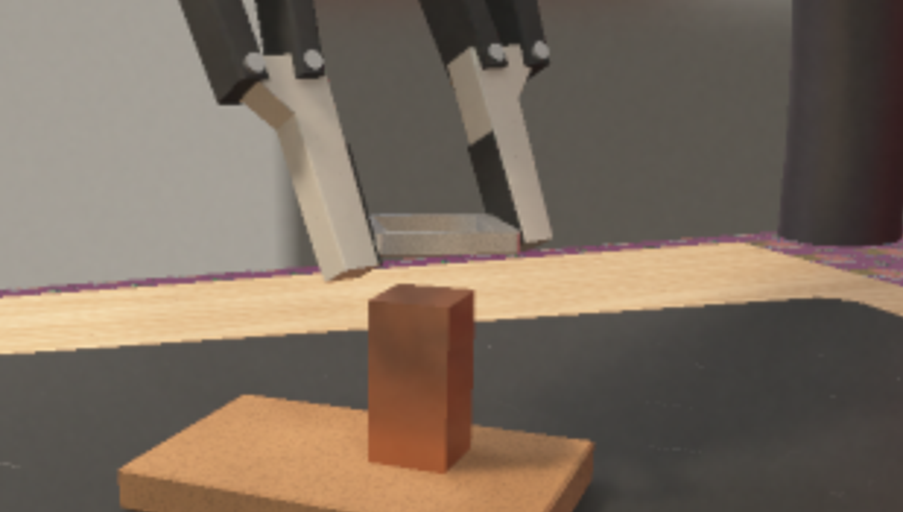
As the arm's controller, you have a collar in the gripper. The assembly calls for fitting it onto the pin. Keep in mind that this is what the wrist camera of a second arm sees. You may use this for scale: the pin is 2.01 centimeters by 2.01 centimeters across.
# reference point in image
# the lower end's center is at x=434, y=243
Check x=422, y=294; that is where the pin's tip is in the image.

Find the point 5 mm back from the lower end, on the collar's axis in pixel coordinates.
x=435, y=223
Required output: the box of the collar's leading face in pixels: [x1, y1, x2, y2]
[356, 232, 521, 256]
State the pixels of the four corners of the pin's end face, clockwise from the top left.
x=367, y=300, x=398, y=283, x=475, y=289, x=448, y=307
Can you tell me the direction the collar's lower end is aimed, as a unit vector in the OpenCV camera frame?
[0.00, 0.96, 0.29]
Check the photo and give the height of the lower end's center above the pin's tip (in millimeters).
10.9 mm
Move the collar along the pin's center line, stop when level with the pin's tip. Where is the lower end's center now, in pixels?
x=433, y=287
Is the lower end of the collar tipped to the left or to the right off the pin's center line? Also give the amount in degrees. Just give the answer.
left, 1°
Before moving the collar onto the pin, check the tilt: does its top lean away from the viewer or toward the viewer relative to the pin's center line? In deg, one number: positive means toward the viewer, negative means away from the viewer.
-1
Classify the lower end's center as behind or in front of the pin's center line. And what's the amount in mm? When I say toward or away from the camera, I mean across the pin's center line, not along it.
Unclear from this view: somewhere between 2.0 mm in front and 11.0 mm behind. A closer look or another angle would help.
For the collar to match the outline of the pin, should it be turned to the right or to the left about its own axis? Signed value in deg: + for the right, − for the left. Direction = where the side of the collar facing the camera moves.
-31
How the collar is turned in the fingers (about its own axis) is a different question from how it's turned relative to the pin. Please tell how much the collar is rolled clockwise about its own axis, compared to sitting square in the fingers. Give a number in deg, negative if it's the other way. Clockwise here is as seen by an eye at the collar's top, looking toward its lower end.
27
